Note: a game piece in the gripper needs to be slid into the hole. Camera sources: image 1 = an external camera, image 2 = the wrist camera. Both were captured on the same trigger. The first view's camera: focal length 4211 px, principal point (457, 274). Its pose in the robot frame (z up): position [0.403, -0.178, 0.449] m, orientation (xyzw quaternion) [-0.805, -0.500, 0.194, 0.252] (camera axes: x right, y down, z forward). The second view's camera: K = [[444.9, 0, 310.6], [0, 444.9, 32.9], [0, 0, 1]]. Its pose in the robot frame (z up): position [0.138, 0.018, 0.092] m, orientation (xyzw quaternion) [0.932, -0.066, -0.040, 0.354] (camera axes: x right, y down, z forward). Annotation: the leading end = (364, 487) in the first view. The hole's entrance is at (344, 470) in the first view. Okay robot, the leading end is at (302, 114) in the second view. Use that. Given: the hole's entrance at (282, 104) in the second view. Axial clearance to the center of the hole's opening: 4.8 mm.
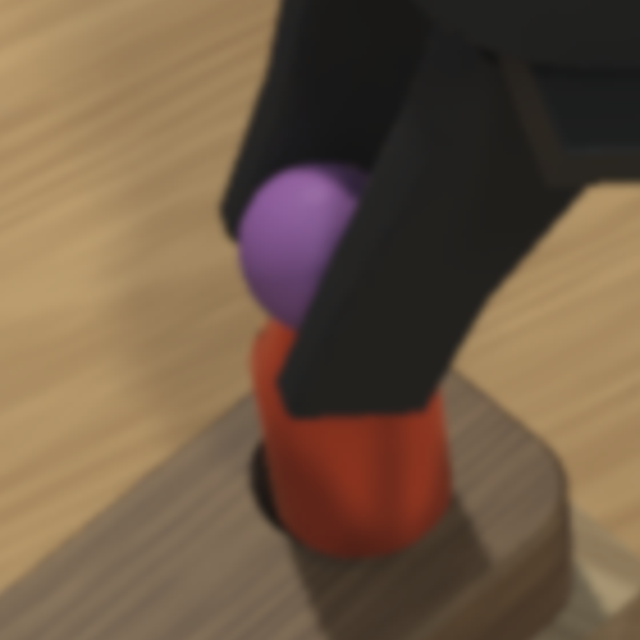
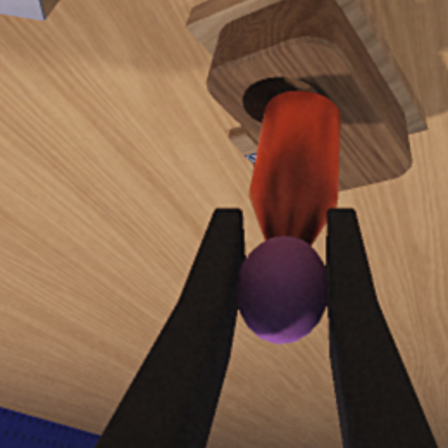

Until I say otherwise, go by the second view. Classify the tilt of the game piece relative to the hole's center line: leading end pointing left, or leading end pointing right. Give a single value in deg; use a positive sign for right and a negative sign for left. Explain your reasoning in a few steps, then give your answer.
Leading end at (302, 114)
50 mm back along its center line: (281, 302)
If it were straight, that would be at (293, 302)
The difference has a component of 11.7 px left
At about 4.68 px/mm, that's 11.7 / 4.68 = 2.5 mm
Its tail end leans asin(2.5 / 50) = 3° that way, so its leading end points right
Final answer: 3
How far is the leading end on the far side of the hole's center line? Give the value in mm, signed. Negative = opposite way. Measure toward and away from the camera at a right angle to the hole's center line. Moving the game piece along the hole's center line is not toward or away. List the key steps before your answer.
The second view: leading end at (302, 114), hole at (282, 104)
The first view: leading end at (364, 487), hole at (344, 470)
Let g be the gap along the axis, d the offset away from the second view's camera, and s the offset to the right in the second view
s ≈ 6.5 mm
In the second view it looks 2.6 mm out along the axis: 0.78 g + 0.63 d - 0.02 s = 2.6
In the first view it looks 2.2 mm across the axis (right is positive): -1.0 d + 0.08 s = 2.2
Solving: g = 4.9 mm, d = -1.7 mm
Final answer: -1.7
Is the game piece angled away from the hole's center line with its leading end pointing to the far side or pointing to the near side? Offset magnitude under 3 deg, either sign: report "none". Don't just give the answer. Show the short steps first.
Leading end at (302, 114)
50 mm back along its center line: (281, 302)
If it were straight, that would be at (293, 302)
The difference has a component of 1.0 px to the far side
At about 1.61 px/mm, that's 1.0 / 1.61 = 0.6 mm
Its tail end leans asin(0.6 / 50) = 1° that way, so its leading end points to the near side
Final answer: none
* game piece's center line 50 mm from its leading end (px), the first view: (321, 232)
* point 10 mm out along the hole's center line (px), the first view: (337, 425)
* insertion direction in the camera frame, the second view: [0.03, -0.66, 0.75]
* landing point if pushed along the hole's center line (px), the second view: (303, 102)
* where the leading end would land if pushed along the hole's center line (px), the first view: (367, 508)
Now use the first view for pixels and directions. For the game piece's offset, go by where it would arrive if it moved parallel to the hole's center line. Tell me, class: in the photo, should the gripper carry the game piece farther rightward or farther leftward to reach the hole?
It should carry it farther leftward.
